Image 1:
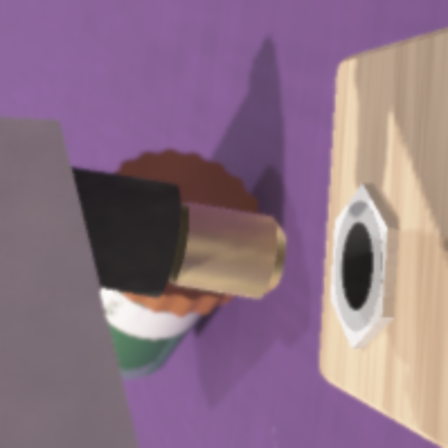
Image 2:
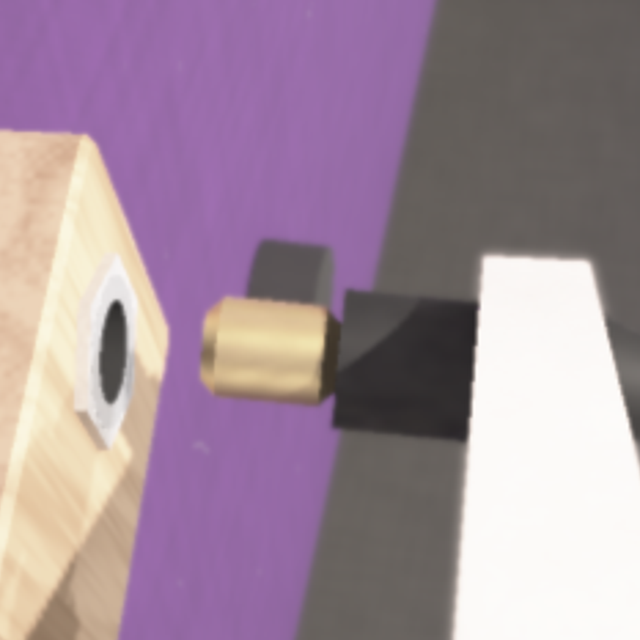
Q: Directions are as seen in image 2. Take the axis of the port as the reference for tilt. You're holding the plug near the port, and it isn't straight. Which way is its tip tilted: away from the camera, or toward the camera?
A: toward
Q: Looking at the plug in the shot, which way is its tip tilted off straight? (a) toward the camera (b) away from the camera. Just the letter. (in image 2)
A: a
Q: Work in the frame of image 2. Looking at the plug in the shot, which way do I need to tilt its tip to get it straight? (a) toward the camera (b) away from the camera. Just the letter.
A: b
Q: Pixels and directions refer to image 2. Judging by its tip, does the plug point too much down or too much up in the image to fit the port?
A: up
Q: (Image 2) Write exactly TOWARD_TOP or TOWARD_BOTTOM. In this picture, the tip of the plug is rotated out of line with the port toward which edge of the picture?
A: TOWARD_TOP
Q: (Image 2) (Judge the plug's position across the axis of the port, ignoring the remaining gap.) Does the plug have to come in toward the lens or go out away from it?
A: in
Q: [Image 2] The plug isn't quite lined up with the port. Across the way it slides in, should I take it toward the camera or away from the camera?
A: toward
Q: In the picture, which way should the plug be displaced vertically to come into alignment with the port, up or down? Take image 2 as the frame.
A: Down
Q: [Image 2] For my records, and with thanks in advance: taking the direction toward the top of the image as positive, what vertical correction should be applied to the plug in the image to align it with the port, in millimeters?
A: -1 mm
